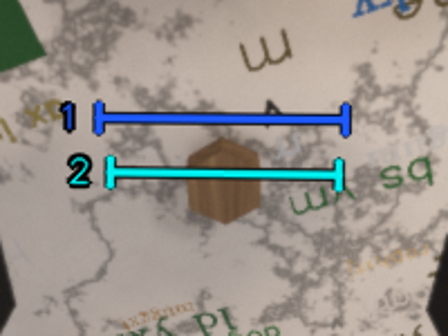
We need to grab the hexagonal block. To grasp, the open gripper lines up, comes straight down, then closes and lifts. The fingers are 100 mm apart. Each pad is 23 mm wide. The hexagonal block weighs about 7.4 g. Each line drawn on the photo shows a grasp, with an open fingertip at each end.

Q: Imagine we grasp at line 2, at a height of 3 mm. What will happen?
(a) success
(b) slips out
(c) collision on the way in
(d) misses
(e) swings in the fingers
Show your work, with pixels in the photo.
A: Open fingertips: (110, 172) and (338, 175)
Way in: clear.
The fingers overlap it by 12 mm from their tips.
Width at the pads: 31 mm
Once gripped, the pads press on it head-on.
Weight: about 7.4 g
Center of mass: (224, 181), 2 mm horizontally from the middle of where it's gripped
The pads can hold that.
Answer: a
